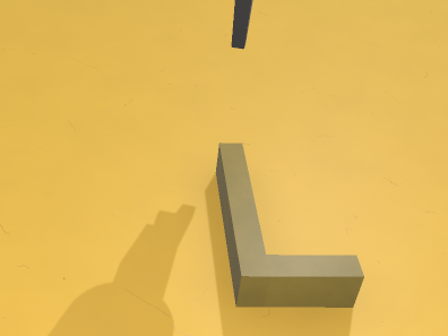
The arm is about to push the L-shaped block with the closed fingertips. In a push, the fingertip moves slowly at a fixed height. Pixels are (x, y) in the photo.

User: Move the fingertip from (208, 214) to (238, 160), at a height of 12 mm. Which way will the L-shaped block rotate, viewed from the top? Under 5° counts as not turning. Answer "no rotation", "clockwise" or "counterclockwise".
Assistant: clockwise
